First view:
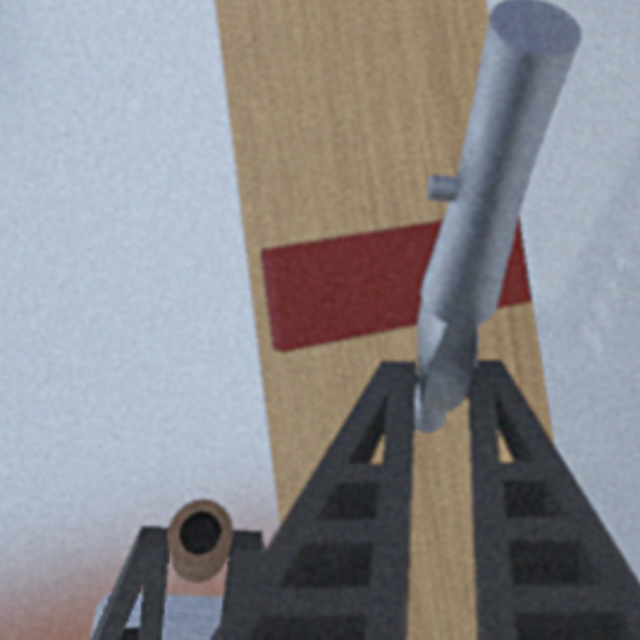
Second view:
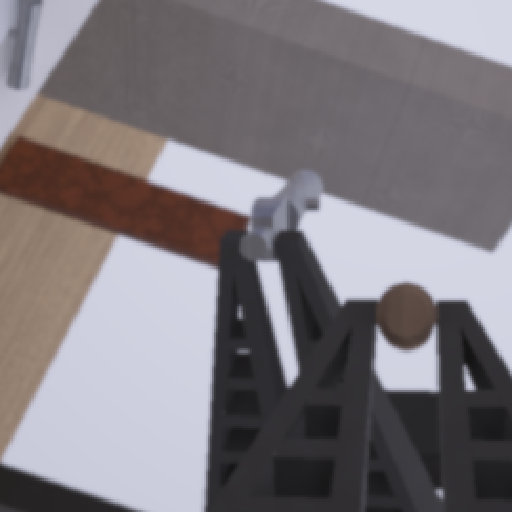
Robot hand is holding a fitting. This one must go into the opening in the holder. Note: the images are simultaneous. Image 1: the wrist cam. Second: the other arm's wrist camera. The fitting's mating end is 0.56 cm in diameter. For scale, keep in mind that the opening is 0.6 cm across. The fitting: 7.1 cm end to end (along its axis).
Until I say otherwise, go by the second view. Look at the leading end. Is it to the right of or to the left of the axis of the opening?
Left
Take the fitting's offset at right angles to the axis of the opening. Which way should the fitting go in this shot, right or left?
It should go right.
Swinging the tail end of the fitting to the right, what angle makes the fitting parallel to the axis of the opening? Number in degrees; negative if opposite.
-1.4
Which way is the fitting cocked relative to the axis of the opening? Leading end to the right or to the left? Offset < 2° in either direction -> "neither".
neither
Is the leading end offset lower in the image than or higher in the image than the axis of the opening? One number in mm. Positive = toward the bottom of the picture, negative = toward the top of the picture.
-14.8
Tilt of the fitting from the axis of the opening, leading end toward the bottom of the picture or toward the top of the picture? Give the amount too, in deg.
Down, 20.1°
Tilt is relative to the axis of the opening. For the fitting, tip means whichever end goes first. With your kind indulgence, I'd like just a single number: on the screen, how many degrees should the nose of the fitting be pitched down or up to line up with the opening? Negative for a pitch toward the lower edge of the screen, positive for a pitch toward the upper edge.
+20.1°
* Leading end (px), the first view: [425, 416]
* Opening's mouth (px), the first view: [200, 532]
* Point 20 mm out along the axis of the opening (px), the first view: [201, 512]
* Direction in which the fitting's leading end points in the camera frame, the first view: [-0.17, 0.77, 0.62]
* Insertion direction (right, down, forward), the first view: [-0.20, 0.50, 0.84]
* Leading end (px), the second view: [253, 247]
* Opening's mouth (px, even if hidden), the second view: [407, 322]
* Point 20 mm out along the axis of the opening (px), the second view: [407, 328]
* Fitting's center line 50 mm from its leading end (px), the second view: [293, 201]
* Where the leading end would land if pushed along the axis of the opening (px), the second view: [239, 235]
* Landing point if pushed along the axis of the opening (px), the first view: [406, 439]
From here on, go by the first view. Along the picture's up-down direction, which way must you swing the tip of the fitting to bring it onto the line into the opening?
Upward
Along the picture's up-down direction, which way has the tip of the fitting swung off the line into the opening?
Downward
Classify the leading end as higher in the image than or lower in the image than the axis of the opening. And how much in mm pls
Higher, 14.2 mm
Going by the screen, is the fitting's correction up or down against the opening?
The correction is down on the screen.
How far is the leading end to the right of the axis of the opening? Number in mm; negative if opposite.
+29.8
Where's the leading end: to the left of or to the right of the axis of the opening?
Right
